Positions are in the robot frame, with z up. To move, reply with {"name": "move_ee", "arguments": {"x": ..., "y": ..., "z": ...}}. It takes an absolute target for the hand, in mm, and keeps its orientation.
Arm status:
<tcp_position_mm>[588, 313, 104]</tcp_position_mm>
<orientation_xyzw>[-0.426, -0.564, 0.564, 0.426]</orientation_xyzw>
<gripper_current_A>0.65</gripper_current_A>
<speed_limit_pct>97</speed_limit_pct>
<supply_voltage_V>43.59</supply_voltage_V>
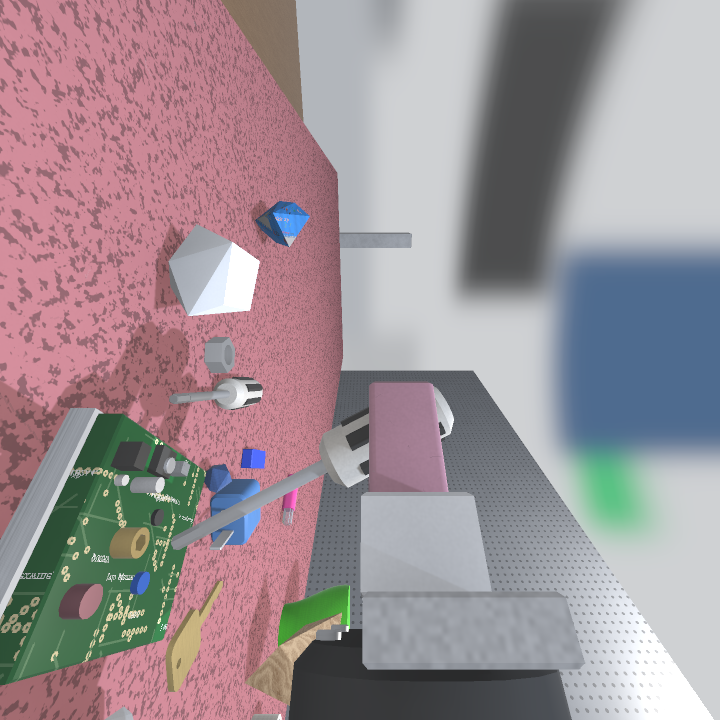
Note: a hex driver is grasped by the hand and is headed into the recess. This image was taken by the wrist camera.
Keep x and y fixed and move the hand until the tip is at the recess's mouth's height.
{"name": "move_ee", "arguments": {"x": 588, "y": 313, "z": 95}}
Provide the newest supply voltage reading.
43.59 V
